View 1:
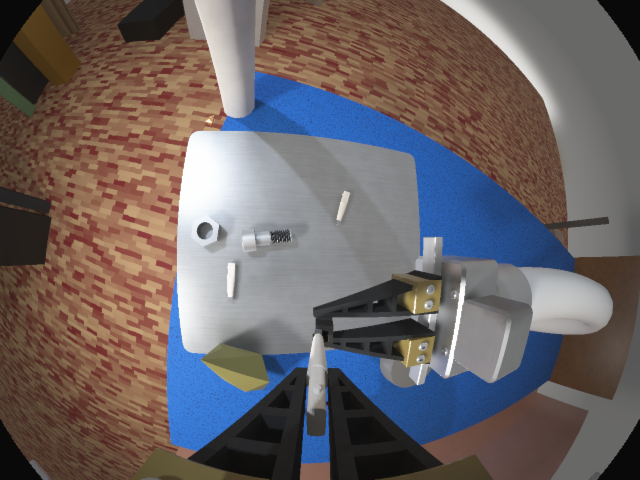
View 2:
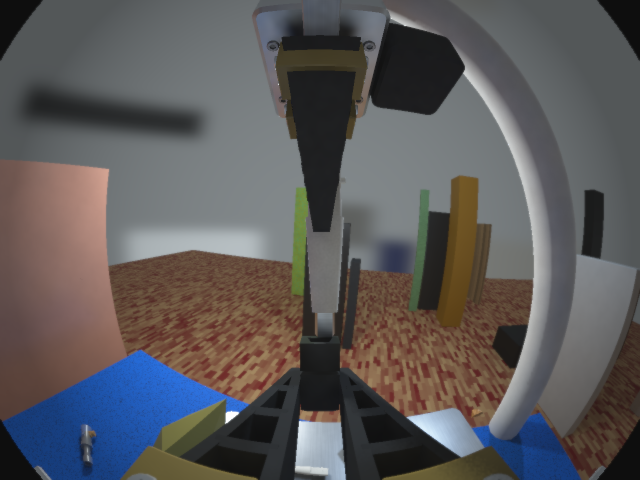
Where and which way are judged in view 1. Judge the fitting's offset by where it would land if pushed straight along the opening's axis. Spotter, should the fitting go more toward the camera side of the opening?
No
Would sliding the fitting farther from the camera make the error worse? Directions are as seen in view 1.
No
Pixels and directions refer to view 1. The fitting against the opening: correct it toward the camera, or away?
away
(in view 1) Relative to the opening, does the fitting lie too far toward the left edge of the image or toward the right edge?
It lies too far toward the left edge.
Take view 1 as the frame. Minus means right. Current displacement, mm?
3 mm
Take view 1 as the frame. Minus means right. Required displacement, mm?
-3 mm
